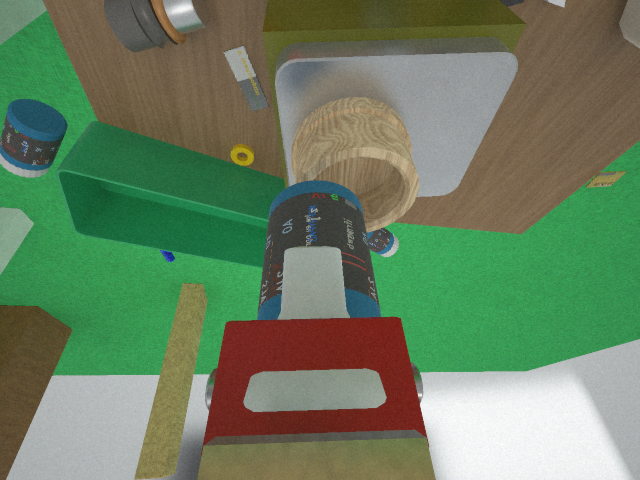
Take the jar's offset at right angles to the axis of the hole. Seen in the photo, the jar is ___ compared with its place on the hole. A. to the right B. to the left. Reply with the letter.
B
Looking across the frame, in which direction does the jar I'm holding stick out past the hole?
To the left.
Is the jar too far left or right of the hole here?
left
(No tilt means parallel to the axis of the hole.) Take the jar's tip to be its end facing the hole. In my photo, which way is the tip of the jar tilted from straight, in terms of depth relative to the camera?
Away from the camera
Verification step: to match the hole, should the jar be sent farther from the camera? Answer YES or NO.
YES
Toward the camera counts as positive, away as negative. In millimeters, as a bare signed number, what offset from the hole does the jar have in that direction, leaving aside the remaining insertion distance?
16.6
